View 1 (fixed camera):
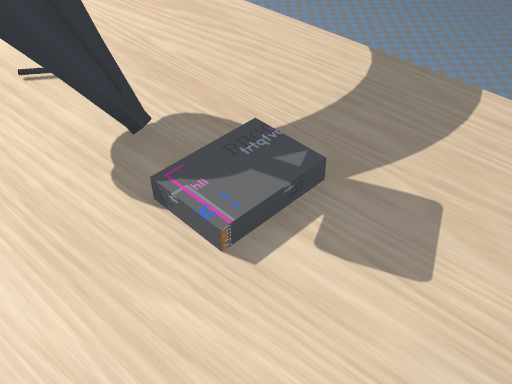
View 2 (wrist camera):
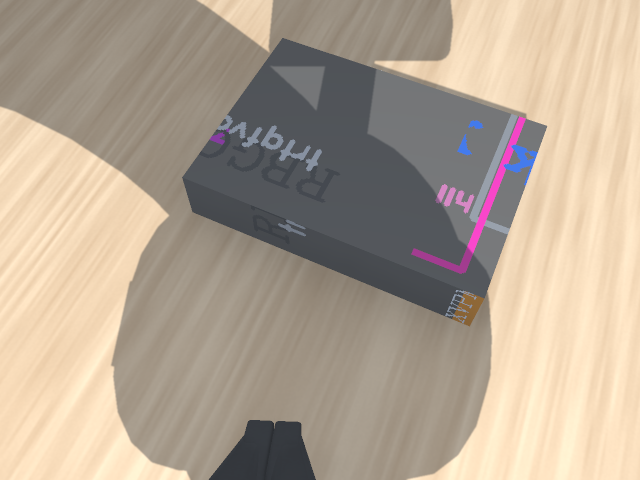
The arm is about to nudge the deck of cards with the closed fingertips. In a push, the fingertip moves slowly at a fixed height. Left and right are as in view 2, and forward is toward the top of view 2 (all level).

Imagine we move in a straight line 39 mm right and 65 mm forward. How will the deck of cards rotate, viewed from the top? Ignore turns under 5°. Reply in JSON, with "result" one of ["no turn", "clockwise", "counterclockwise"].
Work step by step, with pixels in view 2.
The push goes from [274, 445] to [427, 201].
In view 2, it goes mostly up.
The center of mass is at [368, 169]. Projected to the push's height, it's at [368, 164].
The push's line passes right of the center of mass.
Pushing up, right of the center of mass, turns it counterclockwise.
Answer: {"result": "counterclockwise"}

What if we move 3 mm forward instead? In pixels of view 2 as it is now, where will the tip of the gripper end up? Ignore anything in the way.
[274, 430]

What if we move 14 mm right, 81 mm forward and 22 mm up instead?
[336, 99]

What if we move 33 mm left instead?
[121, 445]
